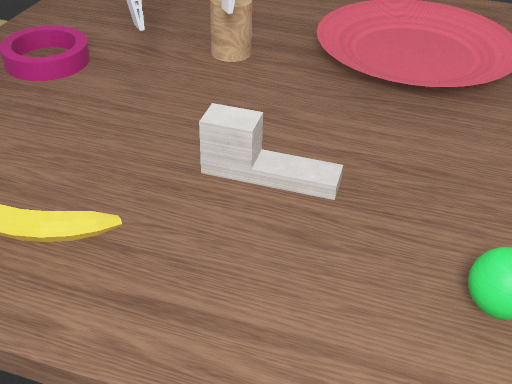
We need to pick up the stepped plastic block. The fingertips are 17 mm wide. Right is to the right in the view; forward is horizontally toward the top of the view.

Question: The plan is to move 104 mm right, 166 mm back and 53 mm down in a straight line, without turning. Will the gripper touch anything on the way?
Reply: Yes.
